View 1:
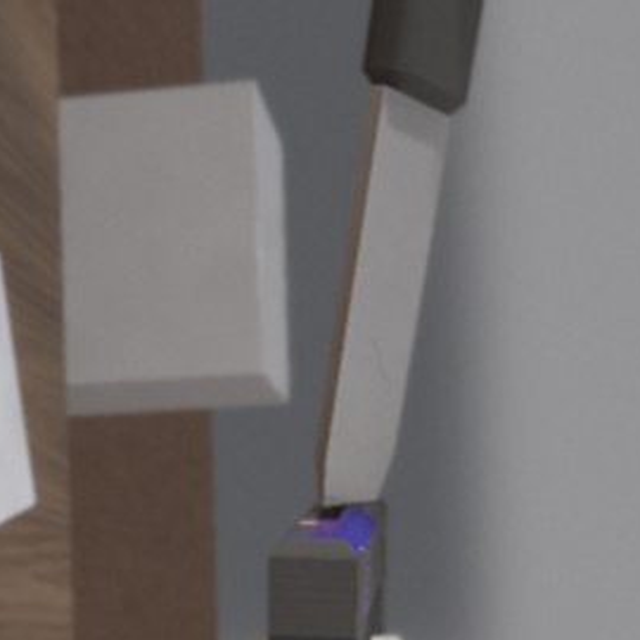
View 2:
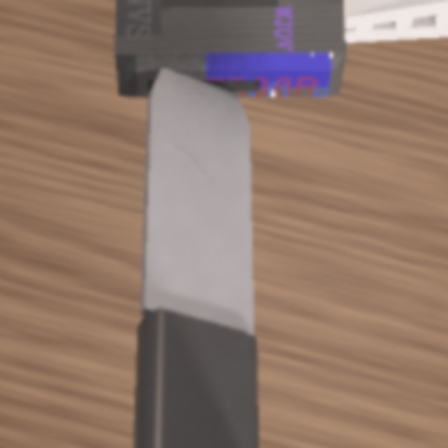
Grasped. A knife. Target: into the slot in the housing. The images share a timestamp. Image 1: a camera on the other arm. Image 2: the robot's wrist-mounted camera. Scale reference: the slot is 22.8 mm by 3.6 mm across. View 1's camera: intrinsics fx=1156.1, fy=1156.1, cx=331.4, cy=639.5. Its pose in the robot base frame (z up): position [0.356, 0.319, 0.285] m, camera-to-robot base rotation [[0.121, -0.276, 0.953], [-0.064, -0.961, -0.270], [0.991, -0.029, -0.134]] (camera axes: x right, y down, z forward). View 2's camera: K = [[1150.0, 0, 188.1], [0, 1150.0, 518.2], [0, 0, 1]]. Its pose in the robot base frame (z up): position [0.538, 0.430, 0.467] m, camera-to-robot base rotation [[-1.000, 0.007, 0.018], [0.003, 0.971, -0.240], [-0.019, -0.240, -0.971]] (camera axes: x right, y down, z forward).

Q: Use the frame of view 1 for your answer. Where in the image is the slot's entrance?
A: [335, 507]
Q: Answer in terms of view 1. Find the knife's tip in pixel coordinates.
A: [348, 502]
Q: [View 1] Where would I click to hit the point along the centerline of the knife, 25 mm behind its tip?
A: [374, 344]
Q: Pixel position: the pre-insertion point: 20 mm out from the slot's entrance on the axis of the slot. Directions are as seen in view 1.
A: [336, 380]
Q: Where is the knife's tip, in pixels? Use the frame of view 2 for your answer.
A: [199, 83]
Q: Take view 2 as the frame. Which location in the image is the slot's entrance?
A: [203, 86]
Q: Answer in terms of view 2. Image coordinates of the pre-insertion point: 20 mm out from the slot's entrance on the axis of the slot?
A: [204, 170]
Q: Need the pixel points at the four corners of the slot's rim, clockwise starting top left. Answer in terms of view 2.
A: [147, 80], [260, 79], [259, 91], [148, 92]
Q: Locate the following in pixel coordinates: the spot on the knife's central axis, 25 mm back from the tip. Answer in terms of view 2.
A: [198, 177]
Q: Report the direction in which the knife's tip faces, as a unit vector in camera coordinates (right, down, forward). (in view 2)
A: [0.01, -0.89, 0.45]
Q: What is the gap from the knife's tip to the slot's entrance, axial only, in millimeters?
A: 0.8 mm
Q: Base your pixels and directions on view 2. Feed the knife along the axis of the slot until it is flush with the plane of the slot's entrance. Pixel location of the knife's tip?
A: [199, 79]
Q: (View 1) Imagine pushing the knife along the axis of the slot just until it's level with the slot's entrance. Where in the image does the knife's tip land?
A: [348, 507]
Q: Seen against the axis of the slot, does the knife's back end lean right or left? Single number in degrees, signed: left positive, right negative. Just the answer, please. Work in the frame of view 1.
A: -9
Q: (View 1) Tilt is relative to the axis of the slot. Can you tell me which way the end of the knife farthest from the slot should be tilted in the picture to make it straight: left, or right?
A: Left
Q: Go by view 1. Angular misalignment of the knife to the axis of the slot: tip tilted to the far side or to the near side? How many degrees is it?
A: far side, 1 deg
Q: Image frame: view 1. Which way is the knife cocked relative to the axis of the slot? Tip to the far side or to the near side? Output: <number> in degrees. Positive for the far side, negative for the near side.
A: 1
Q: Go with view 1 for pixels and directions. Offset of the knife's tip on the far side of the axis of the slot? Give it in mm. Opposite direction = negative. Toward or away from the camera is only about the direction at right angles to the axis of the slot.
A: 0.6
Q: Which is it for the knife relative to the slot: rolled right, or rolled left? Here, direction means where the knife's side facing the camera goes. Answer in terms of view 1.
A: left
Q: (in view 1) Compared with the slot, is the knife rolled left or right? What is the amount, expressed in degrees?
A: left, 24 deg
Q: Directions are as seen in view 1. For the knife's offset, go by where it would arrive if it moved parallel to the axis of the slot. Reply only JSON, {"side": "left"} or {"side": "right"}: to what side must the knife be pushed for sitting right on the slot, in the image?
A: {"side": "left"}
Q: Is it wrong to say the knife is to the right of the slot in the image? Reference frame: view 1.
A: No
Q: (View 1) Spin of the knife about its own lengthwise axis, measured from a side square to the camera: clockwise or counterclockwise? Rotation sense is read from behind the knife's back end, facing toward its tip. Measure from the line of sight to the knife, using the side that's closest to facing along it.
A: clockwise
